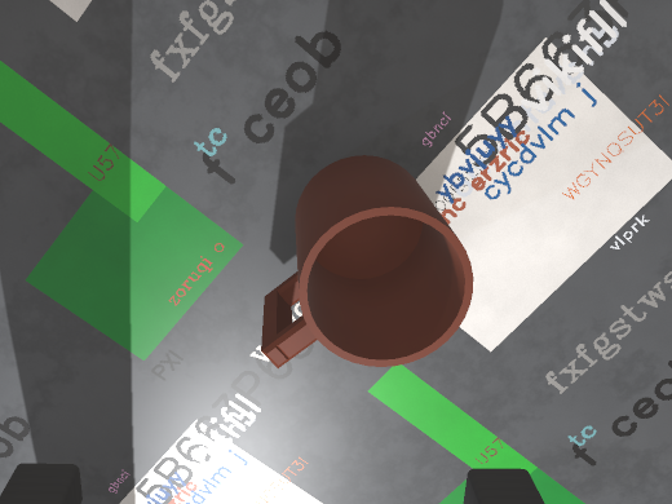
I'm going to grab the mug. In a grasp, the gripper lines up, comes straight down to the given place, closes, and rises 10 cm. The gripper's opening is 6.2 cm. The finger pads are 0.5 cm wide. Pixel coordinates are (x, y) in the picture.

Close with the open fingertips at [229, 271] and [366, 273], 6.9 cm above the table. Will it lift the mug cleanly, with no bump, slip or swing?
Yes.
